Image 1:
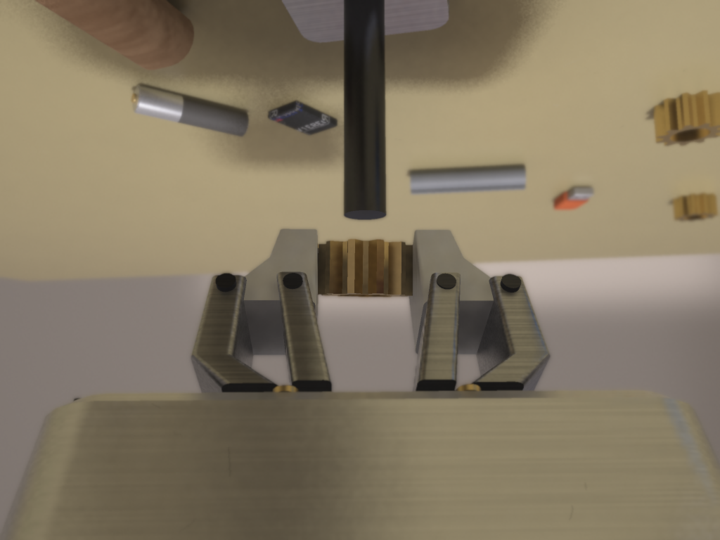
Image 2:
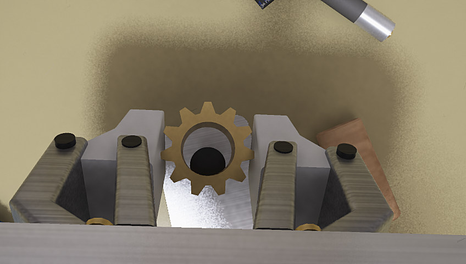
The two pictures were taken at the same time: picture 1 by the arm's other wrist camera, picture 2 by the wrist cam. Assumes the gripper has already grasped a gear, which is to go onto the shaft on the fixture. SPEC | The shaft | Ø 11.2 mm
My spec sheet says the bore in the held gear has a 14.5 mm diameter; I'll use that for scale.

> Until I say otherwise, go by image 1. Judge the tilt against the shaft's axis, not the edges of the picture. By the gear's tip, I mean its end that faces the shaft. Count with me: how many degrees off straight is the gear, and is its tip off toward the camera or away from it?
2.8 degrees, toward the camera.
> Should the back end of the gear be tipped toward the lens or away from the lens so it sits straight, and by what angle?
Toward the lens, 2.8°
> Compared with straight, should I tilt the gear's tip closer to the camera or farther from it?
Farther from the camera.
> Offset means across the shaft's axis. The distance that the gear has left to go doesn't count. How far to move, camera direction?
4 mm toward the camera.
